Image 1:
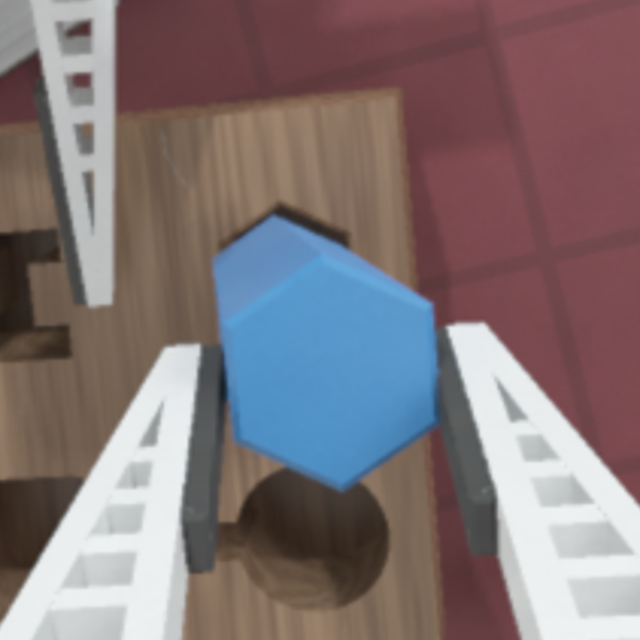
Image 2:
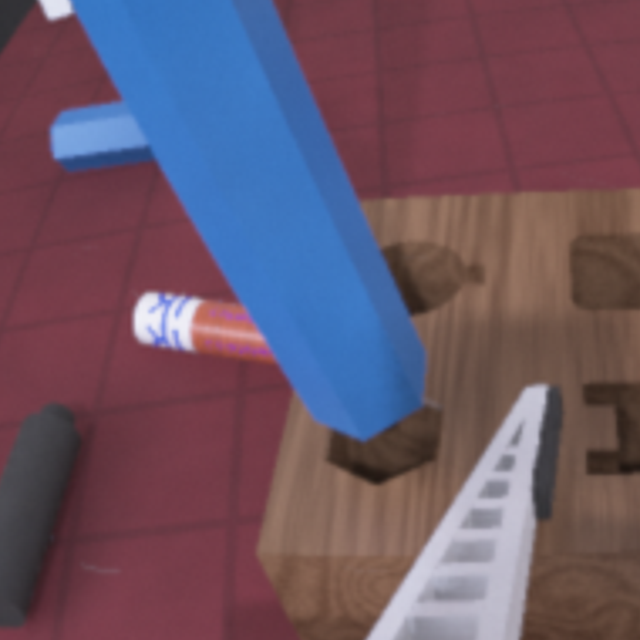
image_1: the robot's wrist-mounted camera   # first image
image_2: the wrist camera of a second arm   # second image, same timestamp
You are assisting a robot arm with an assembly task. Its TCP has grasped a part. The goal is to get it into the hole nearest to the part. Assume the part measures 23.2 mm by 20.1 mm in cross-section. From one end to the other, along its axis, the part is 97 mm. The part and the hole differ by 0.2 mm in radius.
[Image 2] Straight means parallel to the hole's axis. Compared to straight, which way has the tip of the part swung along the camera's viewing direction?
Away from the camera

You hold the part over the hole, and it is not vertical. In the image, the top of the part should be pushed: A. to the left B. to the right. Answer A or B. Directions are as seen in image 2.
B

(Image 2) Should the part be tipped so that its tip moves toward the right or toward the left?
Its tip should move toward the left.

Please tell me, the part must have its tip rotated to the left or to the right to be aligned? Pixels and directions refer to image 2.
To the left.
